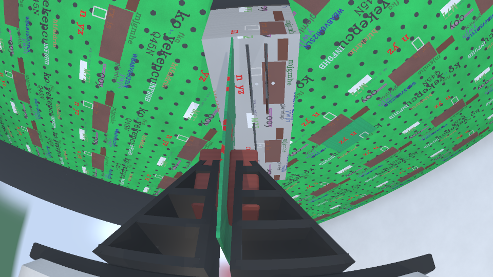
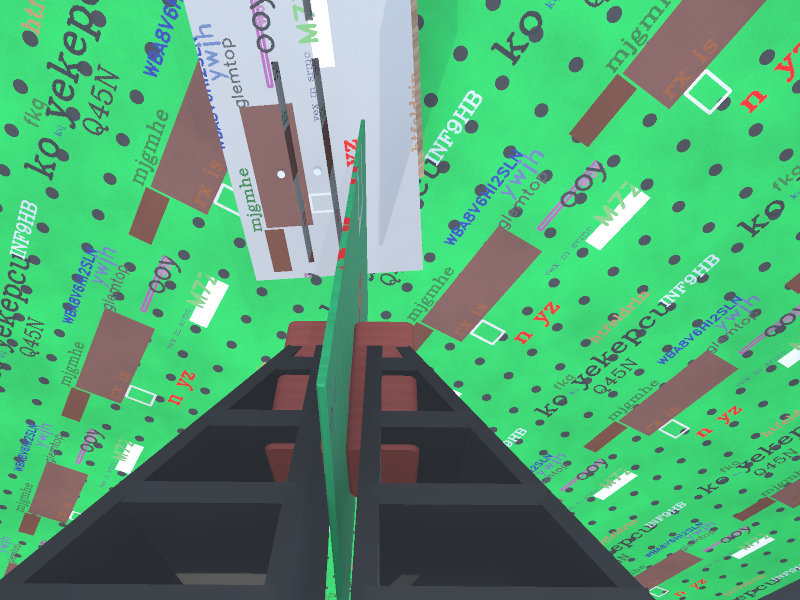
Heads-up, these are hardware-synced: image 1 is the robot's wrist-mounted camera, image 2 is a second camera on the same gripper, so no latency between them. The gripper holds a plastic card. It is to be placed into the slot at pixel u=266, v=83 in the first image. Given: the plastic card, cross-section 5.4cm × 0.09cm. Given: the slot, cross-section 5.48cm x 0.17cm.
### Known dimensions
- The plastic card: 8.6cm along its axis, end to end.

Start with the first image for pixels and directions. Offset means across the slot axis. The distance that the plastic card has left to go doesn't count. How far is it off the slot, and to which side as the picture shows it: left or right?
18.4 mm to the left
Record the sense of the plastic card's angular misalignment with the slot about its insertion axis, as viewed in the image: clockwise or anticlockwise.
clockwise
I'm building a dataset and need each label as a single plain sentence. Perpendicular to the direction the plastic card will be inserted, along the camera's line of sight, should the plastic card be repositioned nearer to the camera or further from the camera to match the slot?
It should be repositioned further from the camera.
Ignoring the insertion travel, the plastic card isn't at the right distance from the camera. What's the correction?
Move it farther from the camera.
